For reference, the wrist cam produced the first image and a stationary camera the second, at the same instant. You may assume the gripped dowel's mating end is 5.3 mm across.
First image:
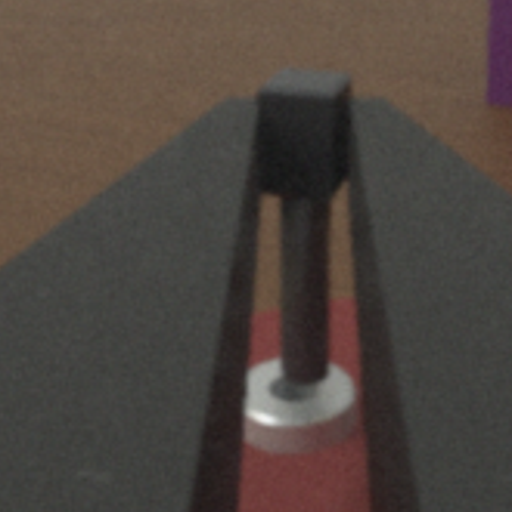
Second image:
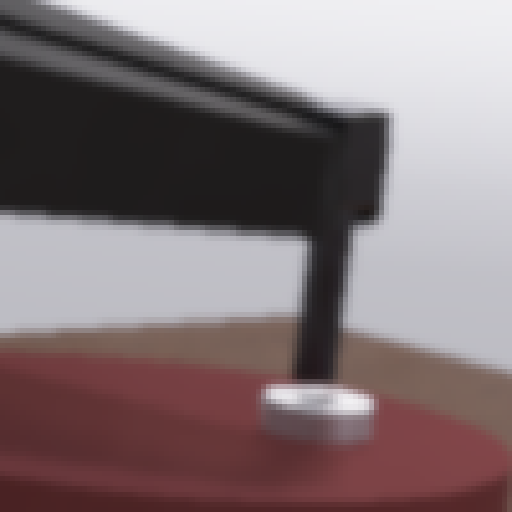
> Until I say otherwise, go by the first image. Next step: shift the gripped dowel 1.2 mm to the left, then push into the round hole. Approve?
Not yet. Swing the gripped dowel's rear end 2° toward the viewer, pivoting on its tip. Then make that move, and guide it straight in.
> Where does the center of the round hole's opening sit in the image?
(294, 387)
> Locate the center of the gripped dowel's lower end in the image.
(305, 372)
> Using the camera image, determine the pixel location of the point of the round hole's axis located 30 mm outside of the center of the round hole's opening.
(285, 124)
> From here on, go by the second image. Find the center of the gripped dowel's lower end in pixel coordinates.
(313, 382)
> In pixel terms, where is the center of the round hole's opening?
(318, 398)
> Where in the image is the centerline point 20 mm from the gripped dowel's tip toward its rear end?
(333, 212)
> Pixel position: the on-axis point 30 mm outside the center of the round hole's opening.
(344, 141)
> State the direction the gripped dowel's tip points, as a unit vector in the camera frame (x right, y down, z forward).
[-0.10, 0.97, 0.24]
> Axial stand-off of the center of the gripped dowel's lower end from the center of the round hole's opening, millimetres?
2.0 mm
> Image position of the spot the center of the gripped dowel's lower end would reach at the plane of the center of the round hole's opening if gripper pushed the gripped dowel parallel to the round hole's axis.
(311, 399)
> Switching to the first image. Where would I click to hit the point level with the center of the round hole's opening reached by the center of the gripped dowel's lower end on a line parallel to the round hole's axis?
(305, 388)
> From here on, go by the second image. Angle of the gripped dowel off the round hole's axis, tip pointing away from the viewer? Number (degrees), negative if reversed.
2
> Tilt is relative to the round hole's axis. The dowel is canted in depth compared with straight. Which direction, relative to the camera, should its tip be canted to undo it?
Toward the camera
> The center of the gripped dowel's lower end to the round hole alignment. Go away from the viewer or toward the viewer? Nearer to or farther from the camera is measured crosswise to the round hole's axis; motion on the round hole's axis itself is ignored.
Away
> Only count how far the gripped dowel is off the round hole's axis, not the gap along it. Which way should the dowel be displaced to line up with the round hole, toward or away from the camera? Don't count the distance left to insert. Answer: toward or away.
away
